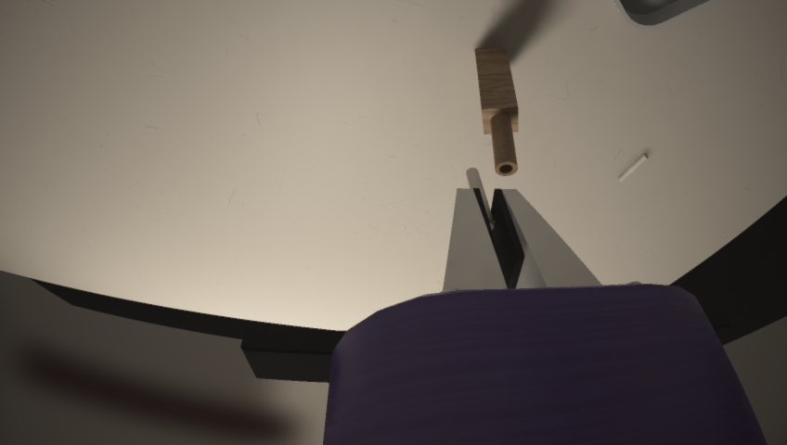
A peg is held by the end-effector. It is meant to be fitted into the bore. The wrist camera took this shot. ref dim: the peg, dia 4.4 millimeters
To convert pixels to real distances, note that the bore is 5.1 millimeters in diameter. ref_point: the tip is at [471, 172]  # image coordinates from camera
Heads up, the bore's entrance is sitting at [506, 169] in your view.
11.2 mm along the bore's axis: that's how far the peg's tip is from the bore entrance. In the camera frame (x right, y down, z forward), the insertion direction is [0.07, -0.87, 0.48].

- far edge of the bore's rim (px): [506, 173]
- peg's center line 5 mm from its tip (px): [474, 179]
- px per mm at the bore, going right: 2.6
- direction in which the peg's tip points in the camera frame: [0.00, -0.63, 0.77]
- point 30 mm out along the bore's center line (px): [512, 238]
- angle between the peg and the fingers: 0°
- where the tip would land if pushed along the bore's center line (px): [470, 147]
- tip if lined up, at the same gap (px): [508, 193]
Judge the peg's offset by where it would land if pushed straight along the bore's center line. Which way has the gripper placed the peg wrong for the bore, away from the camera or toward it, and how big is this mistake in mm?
Toward the camera, 14 mm.
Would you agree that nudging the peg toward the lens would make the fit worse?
Yes
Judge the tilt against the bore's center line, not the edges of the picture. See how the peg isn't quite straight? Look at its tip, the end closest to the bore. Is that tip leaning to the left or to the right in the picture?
Left
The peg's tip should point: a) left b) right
b
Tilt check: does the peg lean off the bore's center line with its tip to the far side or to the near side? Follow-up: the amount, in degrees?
far side, 20°
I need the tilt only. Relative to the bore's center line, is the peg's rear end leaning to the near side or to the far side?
near side
